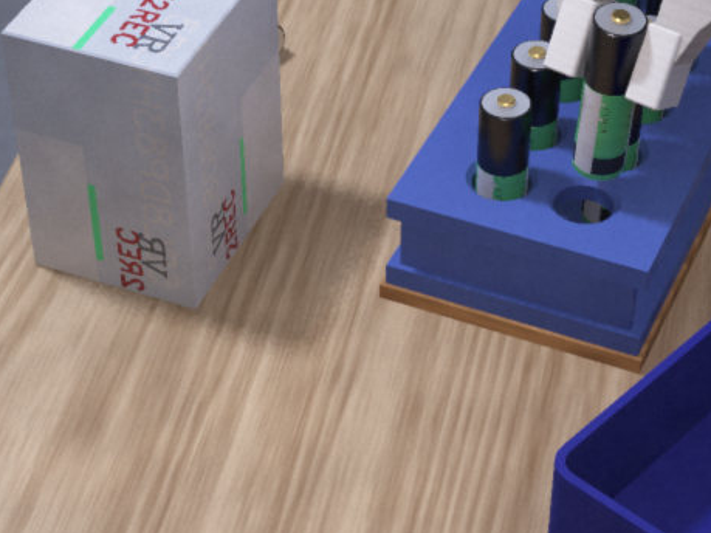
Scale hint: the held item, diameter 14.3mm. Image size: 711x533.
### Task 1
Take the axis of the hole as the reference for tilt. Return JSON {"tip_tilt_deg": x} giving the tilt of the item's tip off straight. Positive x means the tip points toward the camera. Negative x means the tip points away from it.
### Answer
{"tip_tilt_deg": -3.5}
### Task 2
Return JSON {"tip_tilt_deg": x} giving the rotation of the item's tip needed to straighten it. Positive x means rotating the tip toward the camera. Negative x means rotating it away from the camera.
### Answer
{"tip_tilt_deg": 3.5}
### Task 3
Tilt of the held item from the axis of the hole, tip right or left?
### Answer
left
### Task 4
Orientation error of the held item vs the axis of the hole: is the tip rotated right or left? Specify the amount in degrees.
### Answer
left, 2.5°
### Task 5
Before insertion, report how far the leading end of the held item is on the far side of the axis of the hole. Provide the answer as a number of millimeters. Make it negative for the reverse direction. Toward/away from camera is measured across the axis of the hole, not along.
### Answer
5
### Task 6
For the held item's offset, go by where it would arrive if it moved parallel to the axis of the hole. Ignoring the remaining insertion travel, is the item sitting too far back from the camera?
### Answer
Yes.
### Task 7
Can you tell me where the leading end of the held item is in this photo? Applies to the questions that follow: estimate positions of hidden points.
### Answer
[598, 163]
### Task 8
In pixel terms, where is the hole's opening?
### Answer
[584, 200]
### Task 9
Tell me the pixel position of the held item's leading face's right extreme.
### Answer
[624, 166]
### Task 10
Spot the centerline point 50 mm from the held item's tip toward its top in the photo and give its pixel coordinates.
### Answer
[620, 18]
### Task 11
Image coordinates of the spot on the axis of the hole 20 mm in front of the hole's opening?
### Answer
[589, 142]
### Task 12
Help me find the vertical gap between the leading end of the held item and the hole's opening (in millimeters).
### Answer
9 mm
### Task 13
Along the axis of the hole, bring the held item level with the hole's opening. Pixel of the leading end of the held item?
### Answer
[595, 188]
